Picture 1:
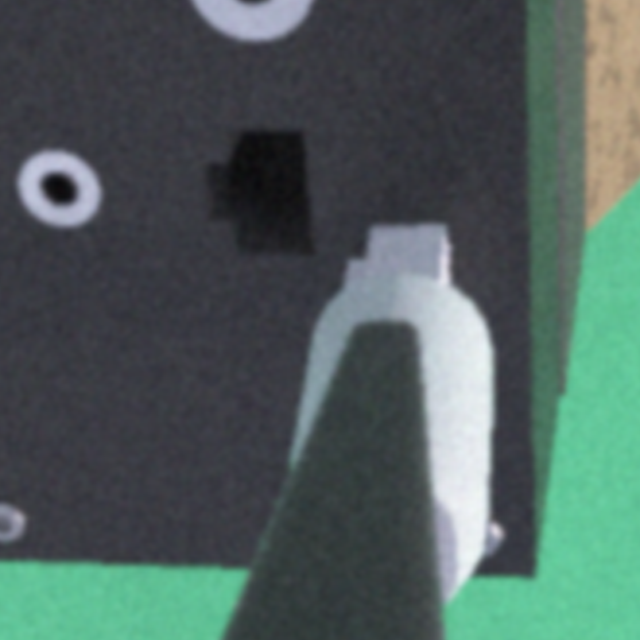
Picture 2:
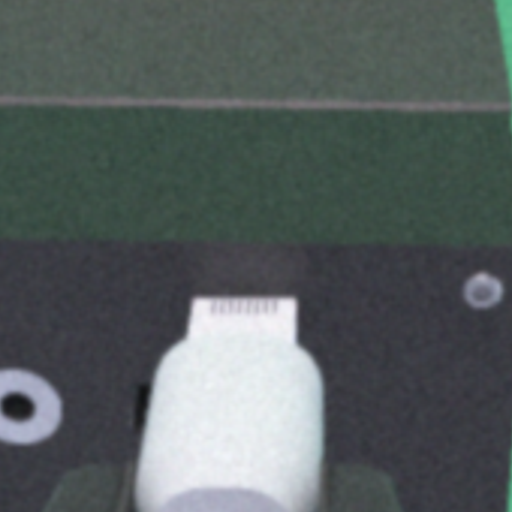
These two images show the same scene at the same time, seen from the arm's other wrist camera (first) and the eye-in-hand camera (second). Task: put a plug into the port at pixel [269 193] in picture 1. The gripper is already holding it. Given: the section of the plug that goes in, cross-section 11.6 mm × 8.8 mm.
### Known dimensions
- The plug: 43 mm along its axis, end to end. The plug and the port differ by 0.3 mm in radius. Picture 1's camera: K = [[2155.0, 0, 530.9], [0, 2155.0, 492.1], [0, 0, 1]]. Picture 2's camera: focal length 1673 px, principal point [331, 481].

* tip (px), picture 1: [412, 282]
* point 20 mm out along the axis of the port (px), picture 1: [225, 298]
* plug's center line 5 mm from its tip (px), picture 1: [409, 309]
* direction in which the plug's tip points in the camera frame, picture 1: [0.01, -0.55, 0.84]
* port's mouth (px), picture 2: [178, 409]
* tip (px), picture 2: [245, 324]
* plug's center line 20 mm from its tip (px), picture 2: [236, 412]
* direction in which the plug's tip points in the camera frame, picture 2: [0.01, -0.55, 0.84]
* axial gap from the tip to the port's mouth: 0.4 mm
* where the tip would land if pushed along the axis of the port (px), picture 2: [245, 322]
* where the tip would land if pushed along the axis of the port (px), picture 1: [413, 280]
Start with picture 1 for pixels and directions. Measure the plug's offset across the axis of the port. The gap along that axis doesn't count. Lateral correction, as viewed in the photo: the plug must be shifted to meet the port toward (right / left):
Left
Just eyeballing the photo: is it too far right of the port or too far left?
It's too far right.
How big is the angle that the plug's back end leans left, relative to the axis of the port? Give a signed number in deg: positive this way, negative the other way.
-4
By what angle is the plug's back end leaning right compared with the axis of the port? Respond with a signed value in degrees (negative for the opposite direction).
+4
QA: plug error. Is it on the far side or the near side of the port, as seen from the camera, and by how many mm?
Far side, 3.6 mm
